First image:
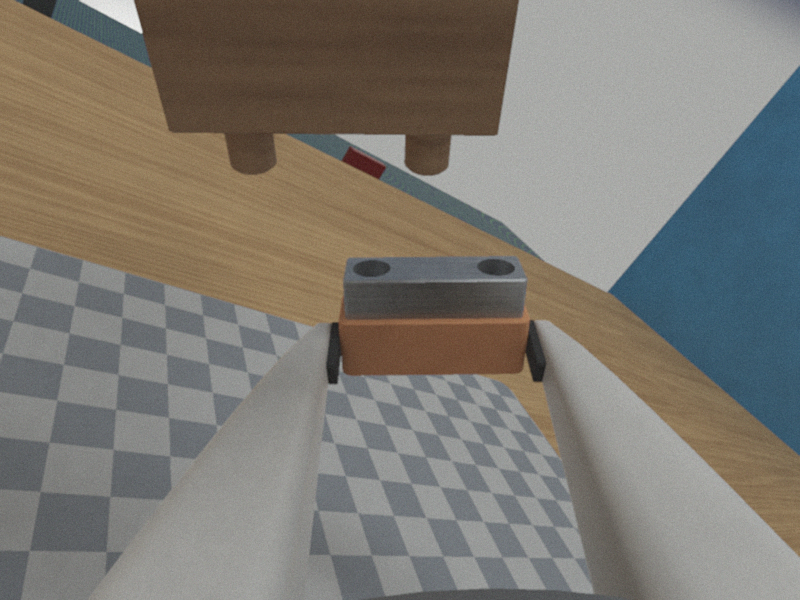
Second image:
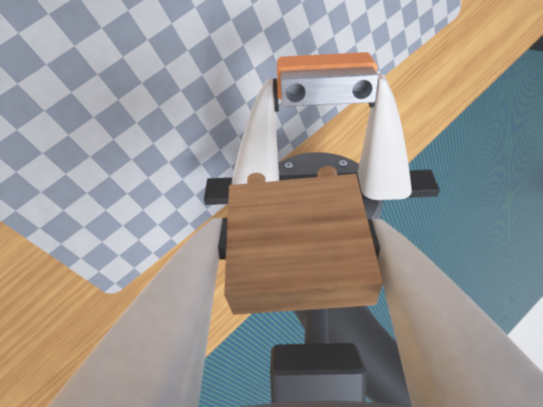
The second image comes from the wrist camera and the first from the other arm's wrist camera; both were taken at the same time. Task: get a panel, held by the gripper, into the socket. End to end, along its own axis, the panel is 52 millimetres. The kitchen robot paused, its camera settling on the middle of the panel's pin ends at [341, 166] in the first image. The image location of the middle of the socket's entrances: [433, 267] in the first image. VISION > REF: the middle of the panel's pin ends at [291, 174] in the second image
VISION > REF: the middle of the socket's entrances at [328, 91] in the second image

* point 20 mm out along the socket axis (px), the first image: [436, 178]
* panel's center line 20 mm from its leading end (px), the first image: [334, 31]
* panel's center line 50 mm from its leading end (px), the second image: [302, 296]
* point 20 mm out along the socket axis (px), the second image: [334, 112]
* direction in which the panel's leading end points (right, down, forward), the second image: [-0.04, -0.78, 0.62]
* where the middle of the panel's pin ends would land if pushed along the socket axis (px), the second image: [289, 138]
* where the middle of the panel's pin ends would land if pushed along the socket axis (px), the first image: [350, 318]
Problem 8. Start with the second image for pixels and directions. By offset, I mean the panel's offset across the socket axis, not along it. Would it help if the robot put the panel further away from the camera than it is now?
No
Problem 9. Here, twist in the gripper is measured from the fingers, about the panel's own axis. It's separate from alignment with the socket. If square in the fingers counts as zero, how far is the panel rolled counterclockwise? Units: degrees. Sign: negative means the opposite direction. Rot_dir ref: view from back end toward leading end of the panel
5
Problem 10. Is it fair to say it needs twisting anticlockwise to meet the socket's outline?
No
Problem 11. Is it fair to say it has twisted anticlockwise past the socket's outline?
Yes
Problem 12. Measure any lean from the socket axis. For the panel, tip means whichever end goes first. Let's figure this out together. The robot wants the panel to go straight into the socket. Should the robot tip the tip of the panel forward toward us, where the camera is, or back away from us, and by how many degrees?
Back away from us, 12 degrees.
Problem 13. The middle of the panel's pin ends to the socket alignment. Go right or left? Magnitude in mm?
right, 19 mm
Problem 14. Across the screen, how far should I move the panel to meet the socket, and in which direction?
19 mm to the right
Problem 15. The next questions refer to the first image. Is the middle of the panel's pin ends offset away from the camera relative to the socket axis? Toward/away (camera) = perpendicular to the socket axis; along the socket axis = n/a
no
